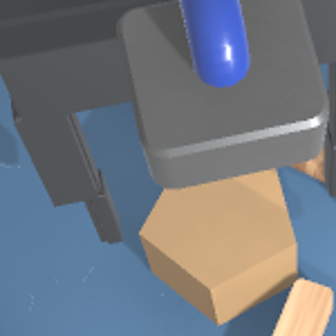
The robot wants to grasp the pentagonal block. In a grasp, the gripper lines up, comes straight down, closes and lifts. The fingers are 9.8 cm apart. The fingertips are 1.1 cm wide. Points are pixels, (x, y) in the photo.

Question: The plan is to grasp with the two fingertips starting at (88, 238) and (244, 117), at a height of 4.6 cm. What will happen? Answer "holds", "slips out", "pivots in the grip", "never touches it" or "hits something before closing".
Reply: never touches it
